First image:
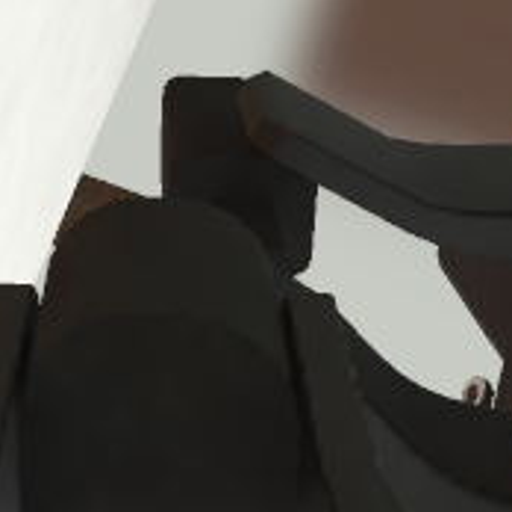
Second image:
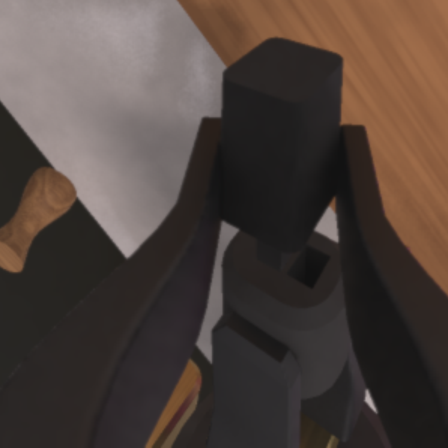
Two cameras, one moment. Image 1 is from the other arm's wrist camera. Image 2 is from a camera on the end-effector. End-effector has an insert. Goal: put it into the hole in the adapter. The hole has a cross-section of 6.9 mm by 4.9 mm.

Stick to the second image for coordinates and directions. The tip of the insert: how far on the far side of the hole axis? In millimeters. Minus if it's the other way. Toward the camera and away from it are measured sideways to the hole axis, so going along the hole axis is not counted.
-8.0
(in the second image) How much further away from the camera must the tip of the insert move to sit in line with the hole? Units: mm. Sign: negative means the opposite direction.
8.0
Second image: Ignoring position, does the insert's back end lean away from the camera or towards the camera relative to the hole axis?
Away
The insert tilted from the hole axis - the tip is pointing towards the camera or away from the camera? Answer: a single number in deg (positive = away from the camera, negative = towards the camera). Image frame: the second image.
-2
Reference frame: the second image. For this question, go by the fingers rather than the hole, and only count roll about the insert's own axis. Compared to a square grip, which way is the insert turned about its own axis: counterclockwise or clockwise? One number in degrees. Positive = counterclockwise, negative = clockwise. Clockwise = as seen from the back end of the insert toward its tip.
-28
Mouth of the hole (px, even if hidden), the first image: [149, 353]
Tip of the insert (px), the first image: [252, 269]
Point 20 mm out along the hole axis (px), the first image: [153, 220]
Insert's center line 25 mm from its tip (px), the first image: [224, 143]
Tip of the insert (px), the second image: [278, 251]
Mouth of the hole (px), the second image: [309, 265]
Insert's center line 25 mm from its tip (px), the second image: [283, 98]
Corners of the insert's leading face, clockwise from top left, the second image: [276, 230], [299, 242], [280, 273], [256, 260]
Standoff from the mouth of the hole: 11.5 mm
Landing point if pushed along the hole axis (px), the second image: [278, 311]
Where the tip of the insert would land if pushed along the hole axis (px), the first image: [264, 352]
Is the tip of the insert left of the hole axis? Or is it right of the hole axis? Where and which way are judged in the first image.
Right
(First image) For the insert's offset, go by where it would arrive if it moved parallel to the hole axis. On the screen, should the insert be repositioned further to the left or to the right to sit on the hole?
It should be repositioned further to the left.
